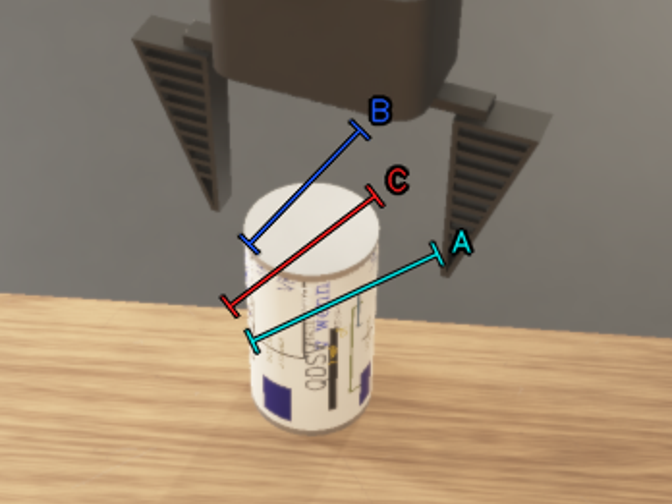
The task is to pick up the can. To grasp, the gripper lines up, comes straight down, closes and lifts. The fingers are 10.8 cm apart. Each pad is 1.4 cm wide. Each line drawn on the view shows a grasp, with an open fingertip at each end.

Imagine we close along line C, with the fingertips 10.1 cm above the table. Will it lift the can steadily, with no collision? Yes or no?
Yes
